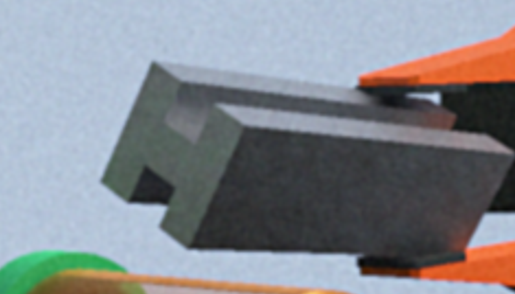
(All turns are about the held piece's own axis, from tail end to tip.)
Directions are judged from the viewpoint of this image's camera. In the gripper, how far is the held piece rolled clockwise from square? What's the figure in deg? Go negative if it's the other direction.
28

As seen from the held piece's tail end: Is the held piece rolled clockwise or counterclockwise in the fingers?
counterclockwise

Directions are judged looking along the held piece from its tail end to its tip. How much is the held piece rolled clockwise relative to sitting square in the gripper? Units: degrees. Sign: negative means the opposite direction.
-28

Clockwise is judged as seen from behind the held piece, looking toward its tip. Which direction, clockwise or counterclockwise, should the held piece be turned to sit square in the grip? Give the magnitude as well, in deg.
clockwise, 28°
